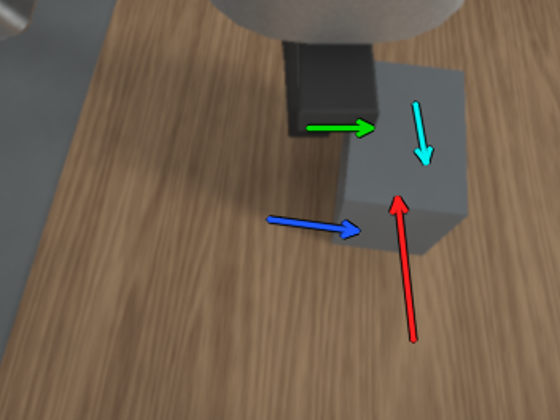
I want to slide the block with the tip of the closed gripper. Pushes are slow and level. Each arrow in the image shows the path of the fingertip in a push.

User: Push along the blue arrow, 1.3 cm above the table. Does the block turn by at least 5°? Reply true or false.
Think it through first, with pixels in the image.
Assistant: The push goes from [269, 219] to [356, 230].
In the image, it goes mostly right.
The center of mass is at [392, 164]. Projected to the push's height, it's at [385, 178].
The push's line passes below the center of mass.
Pushing right, below the center of mass, turns it counterclockwise.
Answer: true
